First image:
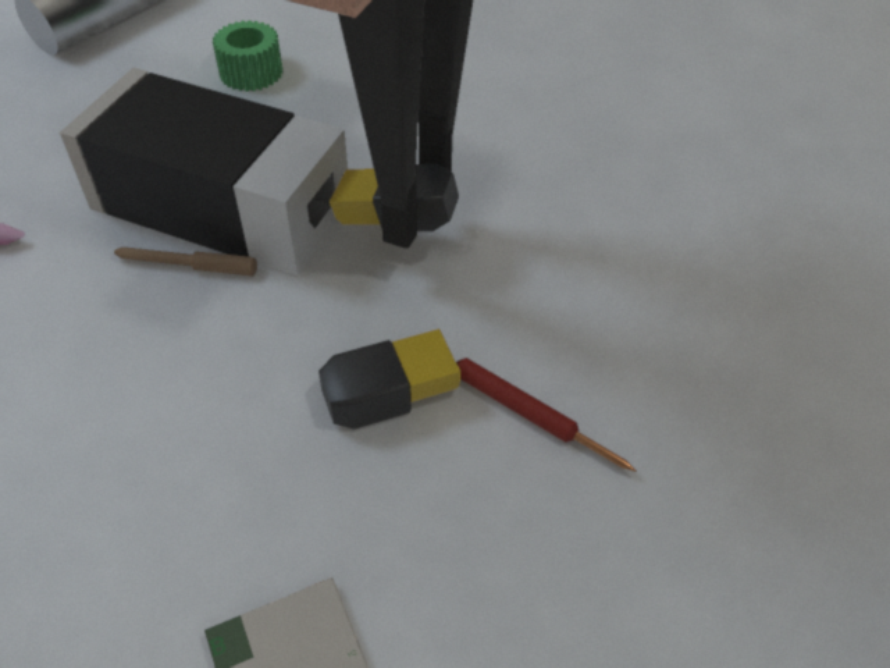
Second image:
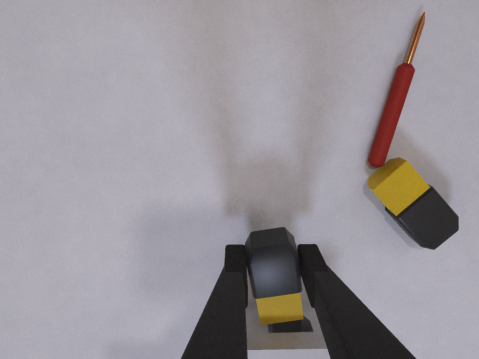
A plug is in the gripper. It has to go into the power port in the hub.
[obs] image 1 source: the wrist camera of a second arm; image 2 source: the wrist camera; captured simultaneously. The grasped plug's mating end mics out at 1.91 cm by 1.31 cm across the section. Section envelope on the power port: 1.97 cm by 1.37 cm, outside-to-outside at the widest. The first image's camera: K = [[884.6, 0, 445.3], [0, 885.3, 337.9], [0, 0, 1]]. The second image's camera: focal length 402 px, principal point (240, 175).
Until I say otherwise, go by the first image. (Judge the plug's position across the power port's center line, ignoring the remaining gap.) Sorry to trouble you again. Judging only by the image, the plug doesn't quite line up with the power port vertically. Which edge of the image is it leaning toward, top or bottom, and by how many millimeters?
Top, 3.3 mm
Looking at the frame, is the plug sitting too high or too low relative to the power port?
Too high
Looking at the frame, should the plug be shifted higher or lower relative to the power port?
Lower
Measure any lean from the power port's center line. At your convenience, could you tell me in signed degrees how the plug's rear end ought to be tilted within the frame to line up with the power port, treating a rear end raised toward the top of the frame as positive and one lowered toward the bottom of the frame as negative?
-16°
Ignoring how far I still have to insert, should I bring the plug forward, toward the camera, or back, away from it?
I should bring it forward.
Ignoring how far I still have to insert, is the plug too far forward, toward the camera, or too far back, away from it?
It's too far back.
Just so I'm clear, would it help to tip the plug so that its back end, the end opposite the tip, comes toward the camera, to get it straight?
No
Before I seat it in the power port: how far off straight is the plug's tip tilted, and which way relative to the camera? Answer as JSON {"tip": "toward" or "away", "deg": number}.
{"tip": "away", "deg": 4}
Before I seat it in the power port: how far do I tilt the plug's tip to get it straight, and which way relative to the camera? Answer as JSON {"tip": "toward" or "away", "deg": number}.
{"tip": "toward", "deg": 4}
